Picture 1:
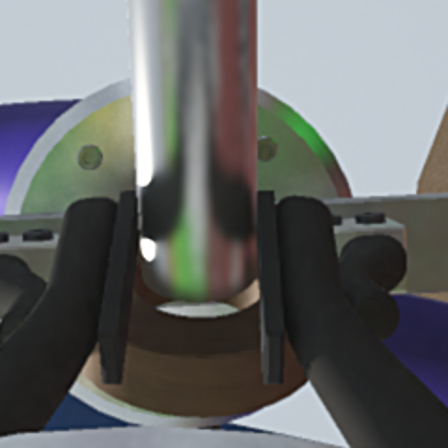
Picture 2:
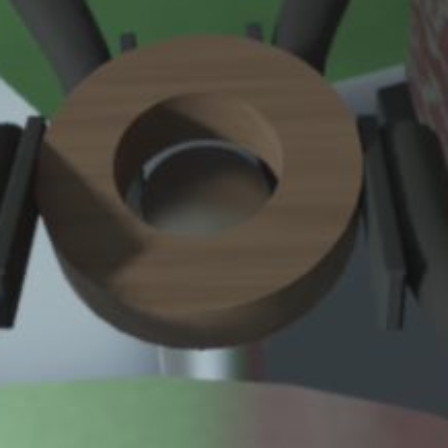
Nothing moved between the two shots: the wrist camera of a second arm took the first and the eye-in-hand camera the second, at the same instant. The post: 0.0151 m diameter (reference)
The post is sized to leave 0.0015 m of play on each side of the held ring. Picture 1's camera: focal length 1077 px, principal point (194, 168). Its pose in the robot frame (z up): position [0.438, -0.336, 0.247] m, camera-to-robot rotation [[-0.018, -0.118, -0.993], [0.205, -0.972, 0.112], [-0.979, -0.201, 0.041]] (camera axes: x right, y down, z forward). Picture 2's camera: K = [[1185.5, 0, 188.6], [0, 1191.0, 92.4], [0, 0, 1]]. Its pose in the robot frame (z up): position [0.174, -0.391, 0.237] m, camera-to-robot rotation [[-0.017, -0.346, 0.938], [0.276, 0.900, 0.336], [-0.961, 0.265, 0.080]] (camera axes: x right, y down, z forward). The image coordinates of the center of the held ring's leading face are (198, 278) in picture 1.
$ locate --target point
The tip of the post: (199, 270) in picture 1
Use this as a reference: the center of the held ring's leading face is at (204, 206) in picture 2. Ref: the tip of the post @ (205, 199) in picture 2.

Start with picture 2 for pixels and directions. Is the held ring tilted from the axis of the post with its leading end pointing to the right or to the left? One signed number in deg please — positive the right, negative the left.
3
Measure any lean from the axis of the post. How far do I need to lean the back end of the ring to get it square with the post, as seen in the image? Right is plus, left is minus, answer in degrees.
3°
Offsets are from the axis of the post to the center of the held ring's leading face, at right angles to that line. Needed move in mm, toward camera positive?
-2.8 mm
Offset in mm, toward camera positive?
2.8 mm
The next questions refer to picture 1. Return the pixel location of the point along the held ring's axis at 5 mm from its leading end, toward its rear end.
(197, 310)
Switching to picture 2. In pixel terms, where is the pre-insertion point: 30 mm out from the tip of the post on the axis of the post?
(197, 30)
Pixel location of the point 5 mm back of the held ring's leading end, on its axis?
(200, 182)
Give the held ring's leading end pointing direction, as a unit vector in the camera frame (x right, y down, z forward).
[0.09, 0.60, 0.80]
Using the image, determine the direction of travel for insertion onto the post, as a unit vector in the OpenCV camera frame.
[0.04, 0.60, 0.80]
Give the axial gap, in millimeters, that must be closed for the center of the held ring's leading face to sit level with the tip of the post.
2.9 mm
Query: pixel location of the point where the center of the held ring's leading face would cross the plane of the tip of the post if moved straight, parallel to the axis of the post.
(204, 220)
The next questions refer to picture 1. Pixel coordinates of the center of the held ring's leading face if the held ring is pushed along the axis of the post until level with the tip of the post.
(198, 259)
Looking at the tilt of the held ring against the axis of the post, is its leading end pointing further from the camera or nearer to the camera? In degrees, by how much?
0°
